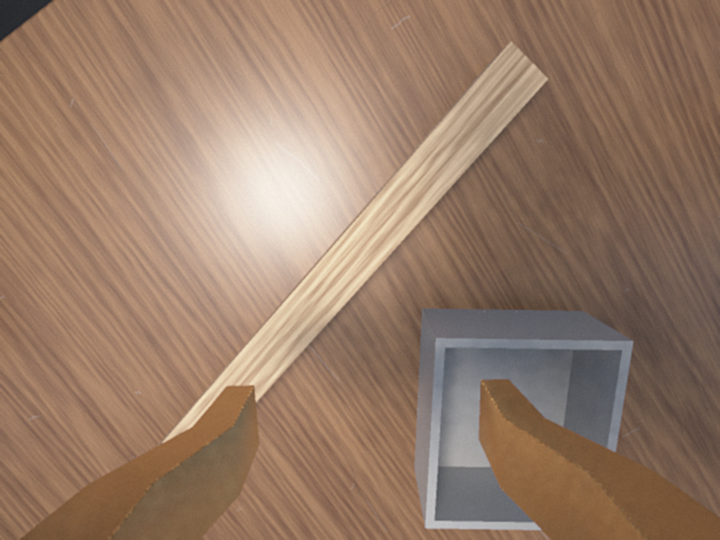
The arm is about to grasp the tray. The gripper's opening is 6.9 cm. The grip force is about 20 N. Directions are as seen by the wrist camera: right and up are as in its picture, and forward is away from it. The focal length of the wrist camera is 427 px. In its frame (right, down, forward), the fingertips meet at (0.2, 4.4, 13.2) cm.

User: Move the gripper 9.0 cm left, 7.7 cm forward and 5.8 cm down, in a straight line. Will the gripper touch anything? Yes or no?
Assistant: No

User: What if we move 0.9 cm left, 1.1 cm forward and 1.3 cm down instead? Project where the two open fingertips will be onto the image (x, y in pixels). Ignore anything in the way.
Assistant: (239, 442) and (444, 437)

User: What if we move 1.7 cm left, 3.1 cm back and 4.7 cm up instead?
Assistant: (156, 262) and (446, 254)

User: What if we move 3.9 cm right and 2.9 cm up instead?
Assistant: (381, 321) and (604, 315)

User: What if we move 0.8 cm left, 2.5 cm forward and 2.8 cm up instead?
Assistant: (250, 318) and (437, 313)
